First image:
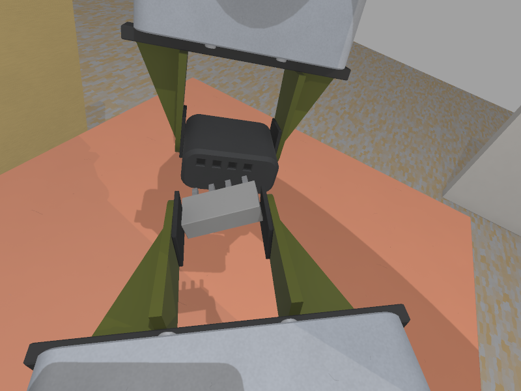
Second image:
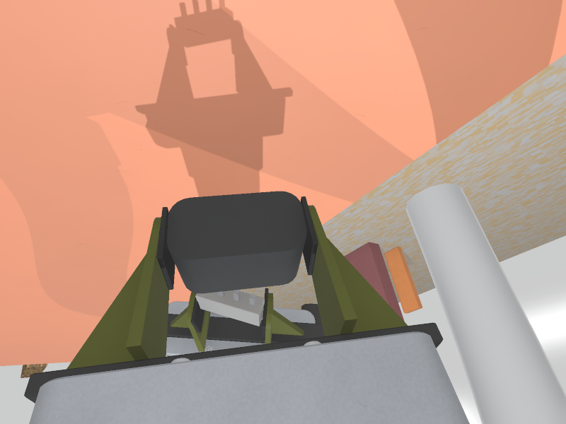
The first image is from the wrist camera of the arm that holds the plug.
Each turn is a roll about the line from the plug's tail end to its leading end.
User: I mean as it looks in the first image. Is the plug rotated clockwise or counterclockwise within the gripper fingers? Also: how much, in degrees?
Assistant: counterclockwise, 13°
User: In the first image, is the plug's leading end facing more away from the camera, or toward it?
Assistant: away
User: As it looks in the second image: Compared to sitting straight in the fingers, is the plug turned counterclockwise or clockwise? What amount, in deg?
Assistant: clockwise, 13°
